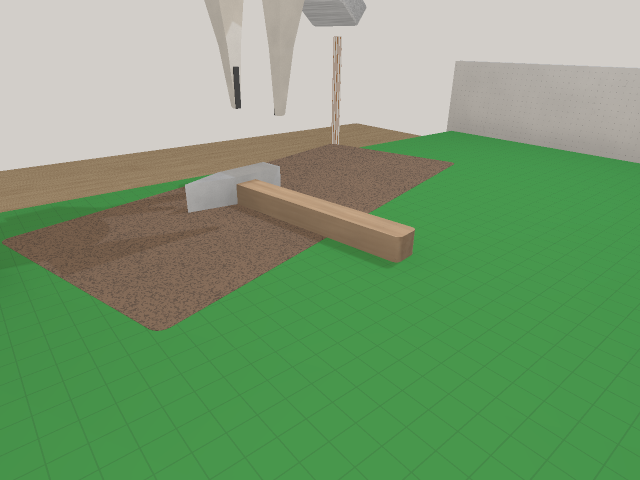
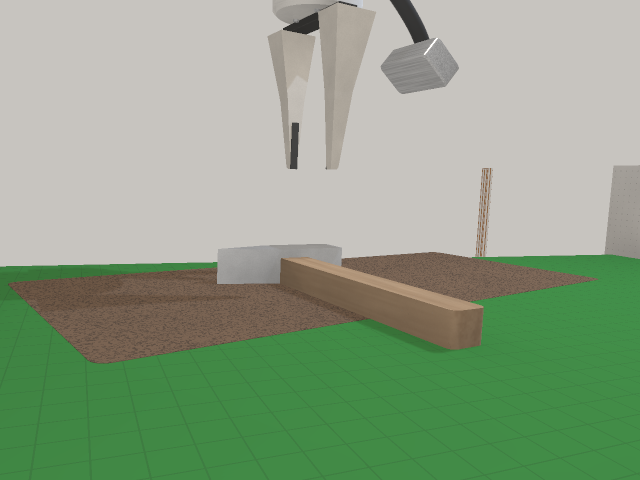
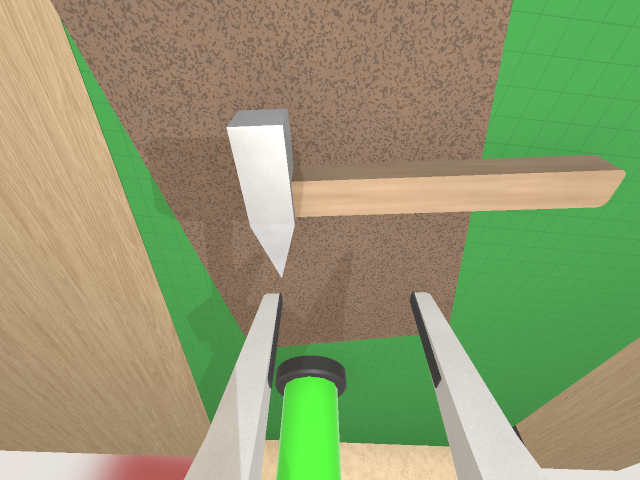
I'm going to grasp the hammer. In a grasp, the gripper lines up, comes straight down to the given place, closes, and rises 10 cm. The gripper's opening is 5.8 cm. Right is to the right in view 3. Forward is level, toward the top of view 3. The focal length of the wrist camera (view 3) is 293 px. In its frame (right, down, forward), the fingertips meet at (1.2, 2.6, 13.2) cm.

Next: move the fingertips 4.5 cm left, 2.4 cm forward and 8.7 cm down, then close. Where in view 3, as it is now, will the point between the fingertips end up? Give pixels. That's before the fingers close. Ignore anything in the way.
(268, 163)

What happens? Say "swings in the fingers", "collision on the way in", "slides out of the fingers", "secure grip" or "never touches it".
secure grip
